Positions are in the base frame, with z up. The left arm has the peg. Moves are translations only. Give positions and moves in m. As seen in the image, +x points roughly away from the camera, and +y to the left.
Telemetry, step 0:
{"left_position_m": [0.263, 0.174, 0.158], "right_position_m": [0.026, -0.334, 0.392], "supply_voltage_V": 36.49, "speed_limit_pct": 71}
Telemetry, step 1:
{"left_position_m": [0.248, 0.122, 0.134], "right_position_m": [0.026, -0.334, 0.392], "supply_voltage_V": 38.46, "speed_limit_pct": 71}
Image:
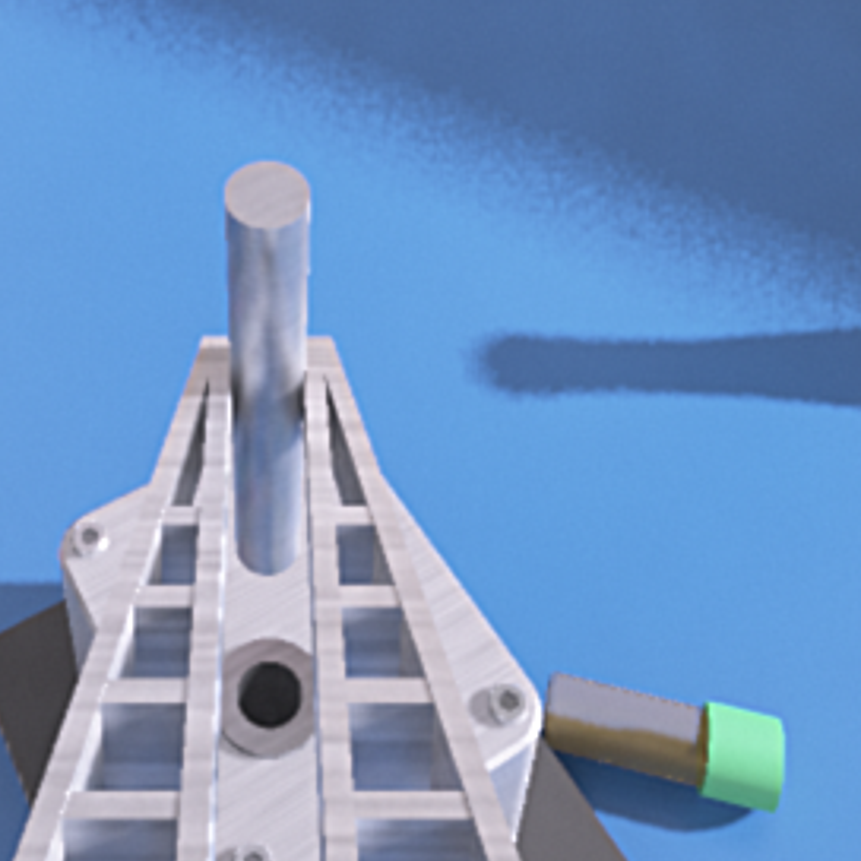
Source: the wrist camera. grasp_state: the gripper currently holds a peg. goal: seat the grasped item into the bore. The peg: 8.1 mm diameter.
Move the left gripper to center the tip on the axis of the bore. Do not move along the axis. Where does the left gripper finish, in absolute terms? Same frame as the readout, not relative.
[0.252, 0.122, 0.134]

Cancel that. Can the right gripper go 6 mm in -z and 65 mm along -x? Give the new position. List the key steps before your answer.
Now at [0.026, -0.334, 0.392]
Move by [-0.065, 0.000, -0.006]
x: 0.026 - 0.065 = -0.039
y: -0.334 + 0.000 = -0.334
z: 0.392 - 0.006 = 0.386
Answer: [-0.039, -0.334, 0.386]
